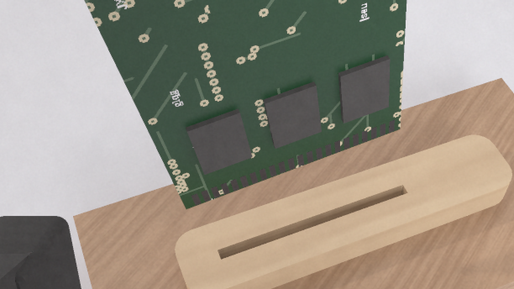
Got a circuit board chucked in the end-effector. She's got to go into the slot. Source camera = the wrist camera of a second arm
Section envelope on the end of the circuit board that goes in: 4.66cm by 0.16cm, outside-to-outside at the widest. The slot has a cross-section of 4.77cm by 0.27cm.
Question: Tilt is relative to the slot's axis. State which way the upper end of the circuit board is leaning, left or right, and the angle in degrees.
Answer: Left, 5 degrees
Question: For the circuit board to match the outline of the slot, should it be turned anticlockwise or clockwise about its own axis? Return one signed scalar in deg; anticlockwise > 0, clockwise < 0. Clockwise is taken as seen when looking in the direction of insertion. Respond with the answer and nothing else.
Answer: 1
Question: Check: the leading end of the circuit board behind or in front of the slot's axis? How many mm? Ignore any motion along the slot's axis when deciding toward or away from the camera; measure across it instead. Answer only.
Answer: in front, 2 mm
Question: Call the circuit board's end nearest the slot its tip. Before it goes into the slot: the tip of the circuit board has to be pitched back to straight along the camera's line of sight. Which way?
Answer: Toward the lens
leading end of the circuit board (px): [294, 166]
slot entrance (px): [315, 220]
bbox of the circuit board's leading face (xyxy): [186, 125, 398, 209]
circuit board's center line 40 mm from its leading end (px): [265, 12]
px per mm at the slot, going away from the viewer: 3.6
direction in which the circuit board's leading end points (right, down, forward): [0.07, 0.50, 0.86]
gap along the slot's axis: 24 mm
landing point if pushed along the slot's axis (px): [296, 227]
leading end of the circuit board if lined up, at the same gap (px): [316, 158]
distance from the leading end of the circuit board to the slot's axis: 5 mm
